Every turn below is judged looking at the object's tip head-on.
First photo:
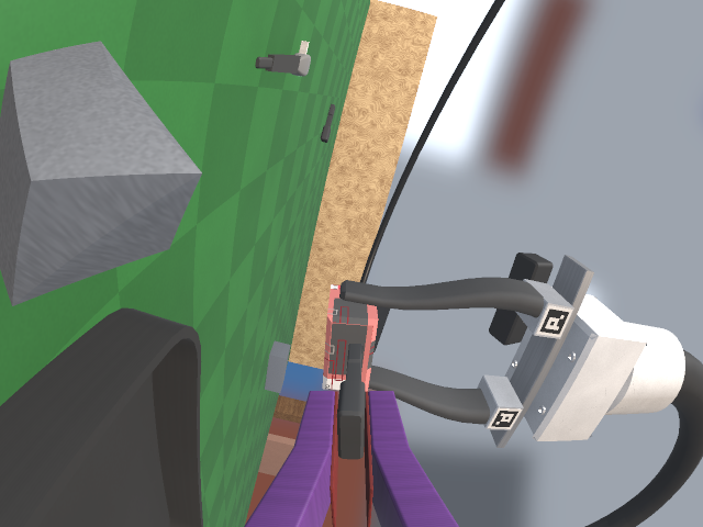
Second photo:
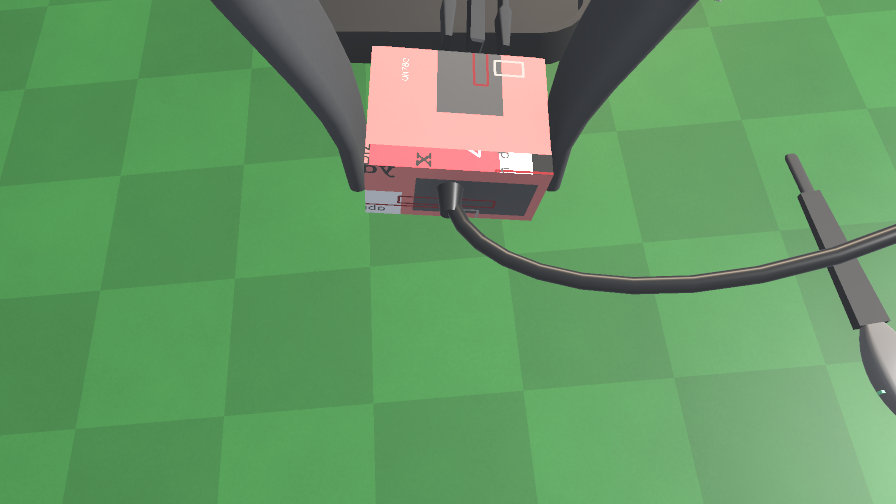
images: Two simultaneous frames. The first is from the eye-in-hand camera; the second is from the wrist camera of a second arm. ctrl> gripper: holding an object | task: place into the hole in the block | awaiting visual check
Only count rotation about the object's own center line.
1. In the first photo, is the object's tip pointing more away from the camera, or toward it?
Away
